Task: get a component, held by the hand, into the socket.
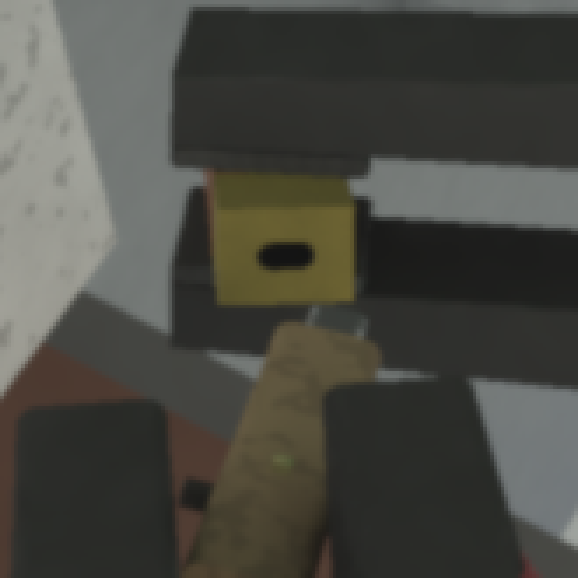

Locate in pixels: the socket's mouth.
(285, 256)
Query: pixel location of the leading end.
(338, 318)
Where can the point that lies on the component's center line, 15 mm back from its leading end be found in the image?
(295, 443)
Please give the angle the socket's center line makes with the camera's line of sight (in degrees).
29
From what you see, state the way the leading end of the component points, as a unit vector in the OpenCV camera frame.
[0.27, -0.42, 0.87]
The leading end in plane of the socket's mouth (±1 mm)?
no
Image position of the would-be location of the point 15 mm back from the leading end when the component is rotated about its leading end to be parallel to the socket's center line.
(364, 446)
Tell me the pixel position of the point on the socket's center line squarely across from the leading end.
(314, 422)
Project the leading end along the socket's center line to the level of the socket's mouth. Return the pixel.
(307, 161)
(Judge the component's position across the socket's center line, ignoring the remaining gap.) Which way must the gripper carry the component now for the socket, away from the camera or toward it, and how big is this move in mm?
Away from the camera, 7 mm.
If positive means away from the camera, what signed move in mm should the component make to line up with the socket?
+7 mm
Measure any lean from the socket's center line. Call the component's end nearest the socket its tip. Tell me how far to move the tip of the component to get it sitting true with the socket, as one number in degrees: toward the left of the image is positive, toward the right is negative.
15°
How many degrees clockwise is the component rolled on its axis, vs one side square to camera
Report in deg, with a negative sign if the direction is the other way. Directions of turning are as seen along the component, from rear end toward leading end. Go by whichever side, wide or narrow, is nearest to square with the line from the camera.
-7
